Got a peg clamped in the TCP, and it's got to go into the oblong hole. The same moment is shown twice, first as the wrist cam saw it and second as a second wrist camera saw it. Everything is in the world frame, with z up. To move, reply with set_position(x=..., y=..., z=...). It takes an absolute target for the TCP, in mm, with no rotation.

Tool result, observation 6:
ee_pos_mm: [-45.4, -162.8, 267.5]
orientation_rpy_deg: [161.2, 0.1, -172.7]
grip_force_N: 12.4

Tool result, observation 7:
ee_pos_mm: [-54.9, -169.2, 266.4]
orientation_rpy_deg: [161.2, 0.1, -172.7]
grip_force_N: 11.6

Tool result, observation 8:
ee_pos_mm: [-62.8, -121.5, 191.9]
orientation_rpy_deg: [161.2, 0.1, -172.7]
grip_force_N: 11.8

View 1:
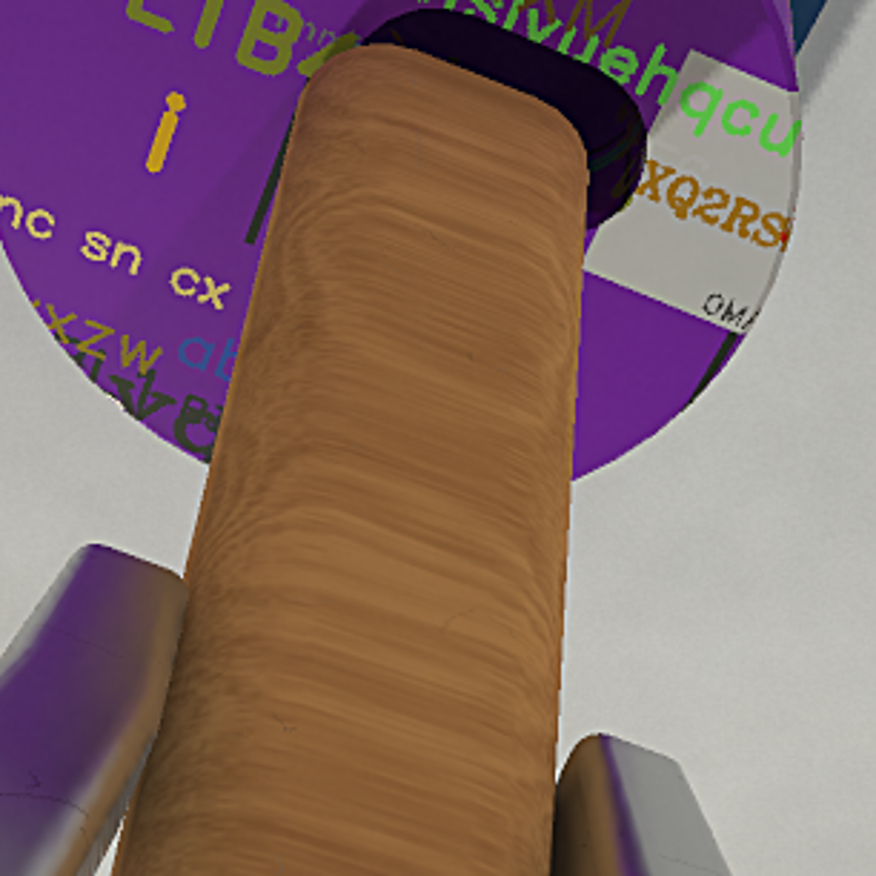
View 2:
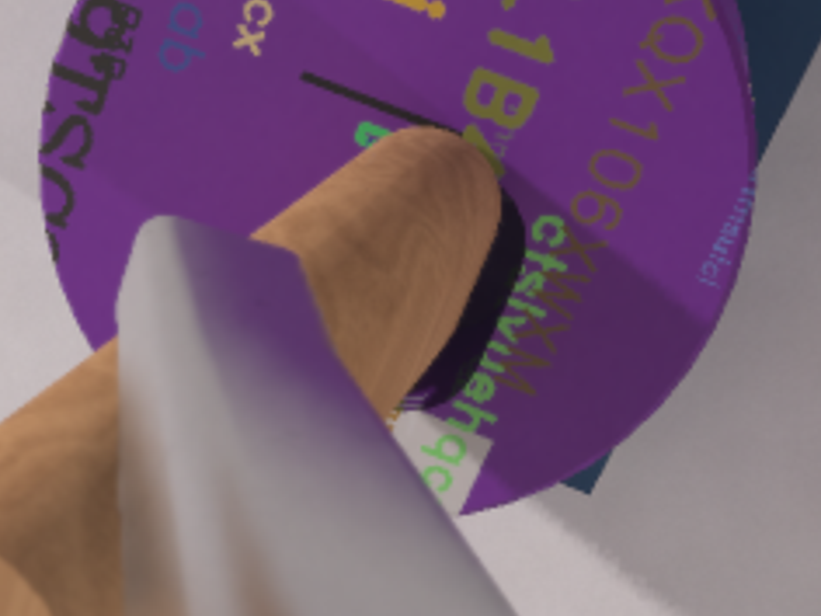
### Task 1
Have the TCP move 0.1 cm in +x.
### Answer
set_position(x=-61.8, y=-121.5, z=191.9)

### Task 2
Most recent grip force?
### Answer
11.8 N
